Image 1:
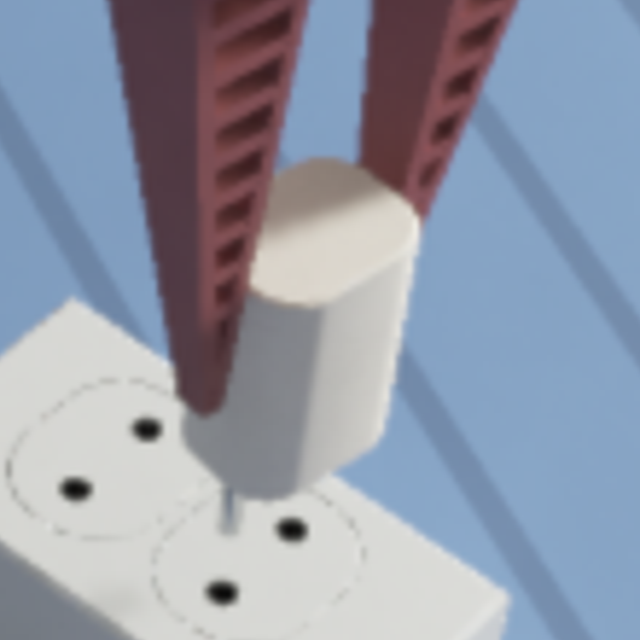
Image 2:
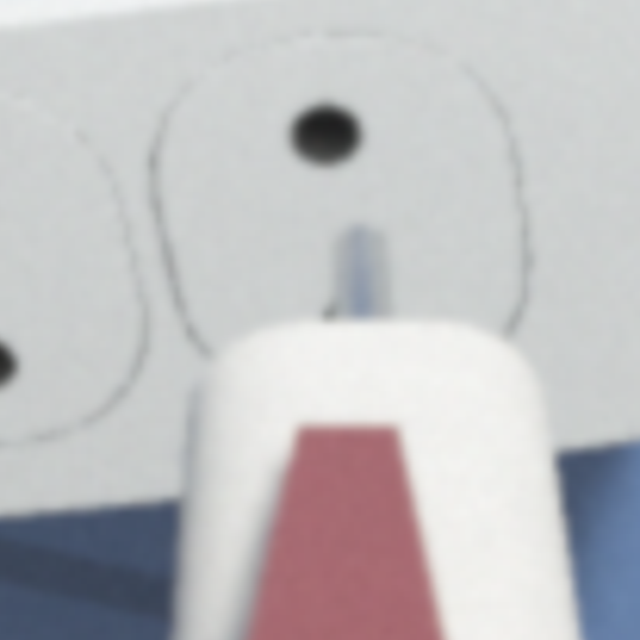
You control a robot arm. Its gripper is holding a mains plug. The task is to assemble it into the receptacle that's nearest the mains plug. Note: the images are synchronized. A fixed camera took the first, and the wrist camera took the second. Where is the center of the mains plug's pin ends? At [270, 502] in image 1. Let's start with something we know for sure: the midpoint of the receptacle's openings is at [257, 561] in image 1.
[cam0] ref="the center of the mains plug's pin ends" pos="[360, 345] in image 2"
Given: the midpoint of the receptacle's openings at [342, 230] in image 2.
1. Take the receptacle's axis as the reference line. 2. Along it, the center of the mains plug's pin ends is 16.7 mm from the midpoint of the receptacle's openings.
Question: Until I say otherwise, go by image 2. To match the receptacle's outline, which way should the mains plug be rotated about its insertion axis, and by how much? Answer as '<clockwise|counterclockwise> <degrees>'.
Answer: counterclockwise 8
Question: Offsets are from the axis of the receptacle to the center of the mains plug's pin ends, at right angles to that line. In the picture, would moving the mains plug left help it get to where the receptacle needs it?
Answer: Yes
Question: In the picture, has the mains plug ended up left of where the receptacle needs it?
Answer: No
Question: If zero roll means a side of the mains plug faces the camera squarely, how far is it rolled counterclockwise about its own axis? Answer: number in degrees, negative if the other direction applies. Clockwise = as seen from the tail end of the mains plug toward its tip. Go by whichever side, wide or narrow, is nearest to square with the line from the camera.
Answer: -2
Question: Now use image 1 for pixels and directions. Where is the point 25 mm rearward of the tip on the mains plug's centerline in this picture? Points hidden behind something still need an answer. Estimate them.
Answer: [285, 404]
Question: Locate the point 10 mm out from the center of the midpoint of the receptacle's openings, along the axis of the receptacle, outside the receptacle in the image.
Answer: [262, 524]
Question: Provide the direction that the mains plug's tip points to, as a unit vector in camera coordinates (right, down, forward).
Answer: [-0.06, 0.62, 0.78]
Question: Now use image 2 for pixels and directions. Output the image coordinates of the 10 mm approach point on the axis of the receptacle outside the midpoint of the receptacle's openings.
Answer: [344, 298]
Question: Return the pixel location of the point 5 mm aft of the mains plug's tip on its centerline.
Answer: [361, 383]
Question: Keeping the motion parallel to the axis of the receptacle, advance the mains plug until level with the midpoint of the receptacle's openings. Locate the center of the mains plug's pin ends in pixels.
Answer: [355, 229]
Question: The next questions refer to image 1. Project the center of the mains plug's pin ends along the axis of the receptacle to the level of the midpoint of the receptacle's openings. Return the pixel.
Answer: [261, 564]
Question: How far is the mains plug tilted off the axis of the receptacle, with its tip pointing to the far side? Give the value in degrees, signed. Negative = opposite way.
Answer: 0
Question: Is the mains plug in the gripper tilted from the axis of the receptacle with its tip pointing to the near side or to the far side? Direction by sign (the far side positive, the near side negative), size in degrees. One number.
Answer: 0
